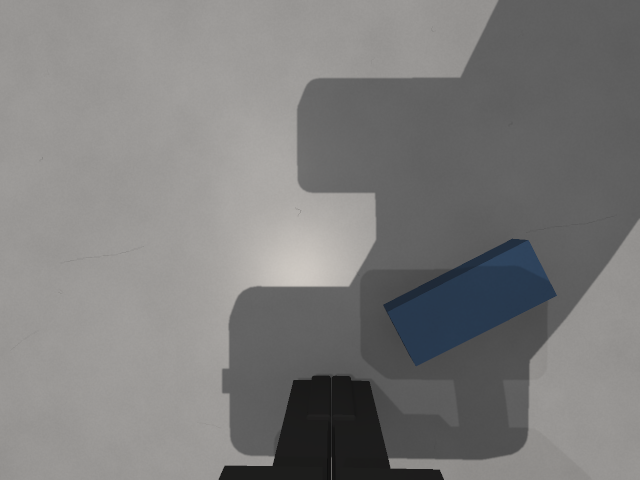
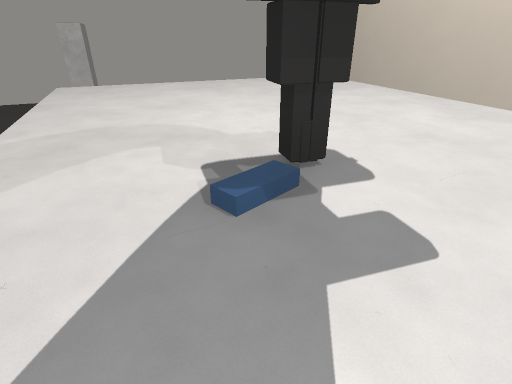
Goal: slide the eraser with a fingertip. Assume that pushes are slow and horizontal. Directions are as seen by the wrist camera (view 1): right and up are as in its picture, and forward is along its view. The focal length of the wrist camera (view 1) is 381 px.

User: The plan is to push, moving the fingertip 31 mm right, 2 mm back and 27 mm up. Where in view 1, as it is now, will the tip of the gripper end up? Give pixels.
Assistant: (411, 340)

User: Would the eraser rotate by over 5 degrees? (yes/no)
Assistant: no
